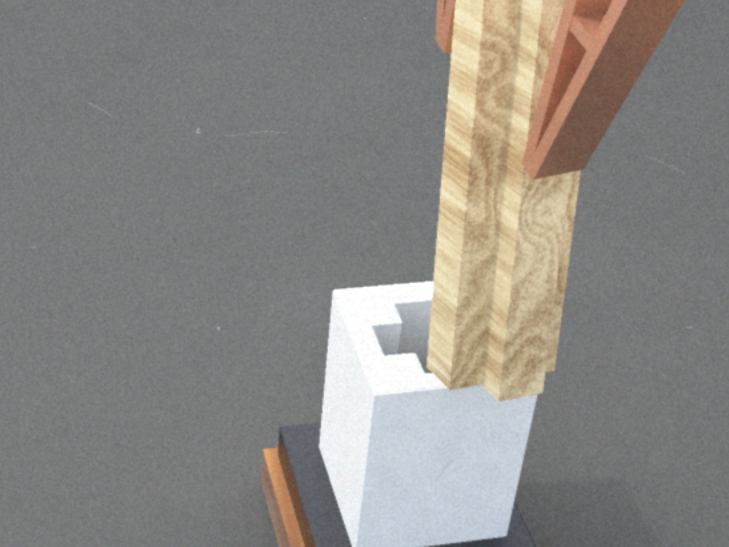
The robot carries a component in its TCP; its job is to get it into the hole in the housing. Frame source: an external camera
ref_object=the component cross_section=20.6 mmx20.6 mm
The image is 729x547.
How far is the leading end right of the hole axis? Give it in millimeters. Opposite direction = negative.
11
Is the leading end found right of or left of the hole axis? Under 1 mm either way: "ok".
right
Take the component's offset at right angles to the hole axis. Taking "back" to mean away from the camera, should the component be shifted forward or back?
back
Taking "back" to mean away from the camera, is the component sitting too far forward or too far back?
too far forward
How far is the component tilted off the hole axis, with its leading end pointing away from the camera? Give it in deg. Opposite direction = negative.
-10.0
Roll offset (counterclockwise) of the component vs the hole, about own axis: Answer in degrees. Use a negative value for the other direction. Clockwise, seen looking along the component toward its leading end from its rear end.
9.2
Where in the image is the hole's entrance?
[433, 331]
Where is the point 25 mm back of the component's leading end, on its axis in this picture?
[504, 238]
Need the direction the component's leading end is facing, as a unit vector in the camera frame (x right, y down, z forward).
[-0.02, 0.88, 0.47]
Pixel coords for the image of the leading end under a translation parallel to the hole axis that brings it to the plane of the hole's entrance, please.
[485, 396]
